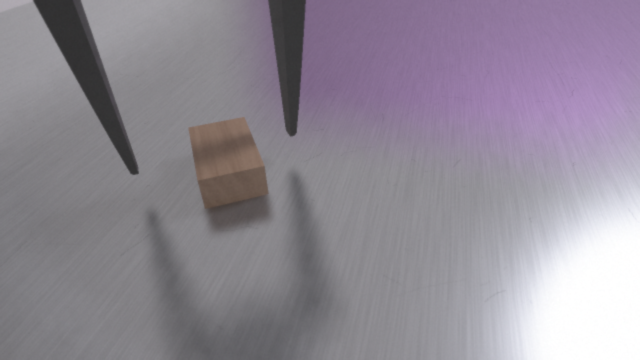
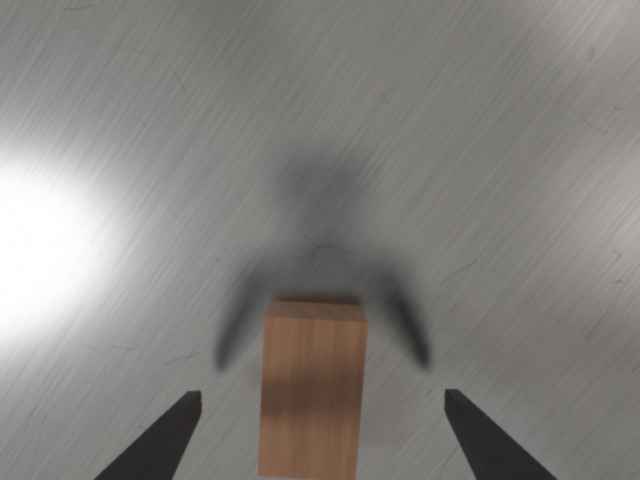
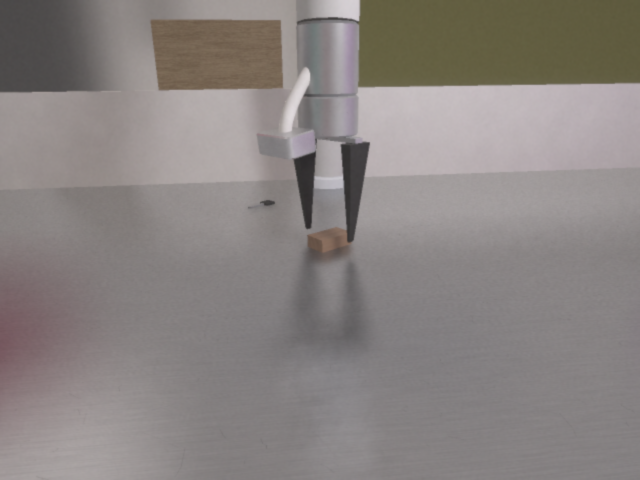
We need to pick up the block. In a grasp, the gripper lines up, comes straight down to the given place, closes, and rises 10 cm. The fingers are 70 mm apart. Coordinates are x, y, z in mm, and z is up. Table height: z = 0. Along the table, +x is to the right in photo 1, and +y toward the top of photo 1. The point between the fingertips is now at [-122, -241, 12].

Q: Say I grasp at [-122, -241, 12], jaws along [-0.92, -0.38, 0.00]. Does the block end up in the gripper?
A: Yes.
